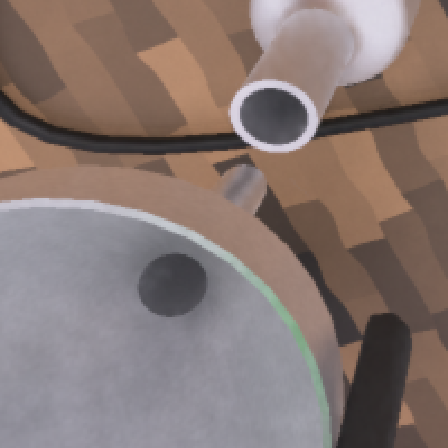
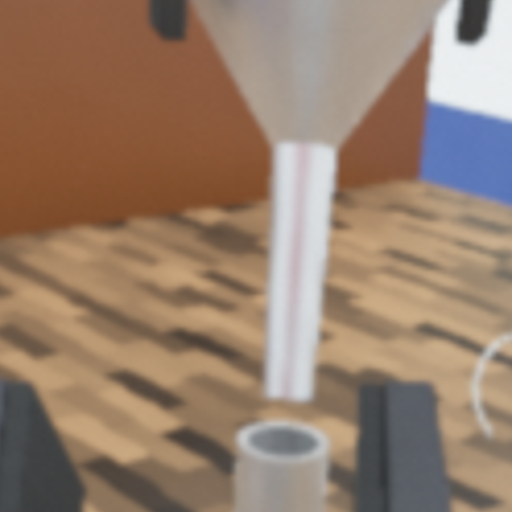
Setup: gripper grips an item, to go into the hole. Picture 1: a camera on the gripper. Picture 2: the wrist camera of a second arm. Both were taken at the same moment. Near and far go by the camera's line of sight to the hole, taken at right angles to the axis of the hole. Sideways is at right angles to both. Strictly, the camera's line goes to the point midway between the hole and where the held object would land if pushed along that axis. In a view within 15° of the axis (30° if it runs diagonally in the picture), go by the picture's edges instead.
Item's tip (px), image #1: [243, 187]
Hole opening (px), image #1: [274, 116]
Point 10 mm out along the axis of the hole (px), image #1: [256, 147]
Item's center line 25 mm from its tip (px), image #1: [206, 238]
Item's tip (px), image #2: [287, 397]
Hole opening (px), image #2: [283, 441]
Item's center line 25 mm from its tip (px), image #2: [297, 250]
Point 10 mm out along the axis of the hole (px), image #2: [286, 390]
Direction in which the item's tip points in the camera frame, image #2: [-0.07, 0.99, 0.12]
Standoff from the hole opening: 11.9 mm
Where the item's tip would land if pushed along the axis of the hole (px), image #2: [283, 459]
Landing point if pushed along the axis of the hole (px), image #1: [264, 148]
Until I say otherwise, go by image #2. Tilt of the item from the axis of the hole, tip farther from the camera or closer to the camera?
Closer
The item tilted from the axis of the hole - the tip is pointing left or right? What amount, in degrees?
0 degrees
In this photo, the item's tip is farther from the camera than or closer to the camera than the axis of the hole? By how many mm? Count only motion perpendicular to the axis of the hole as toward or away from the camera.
7.8 mm closer
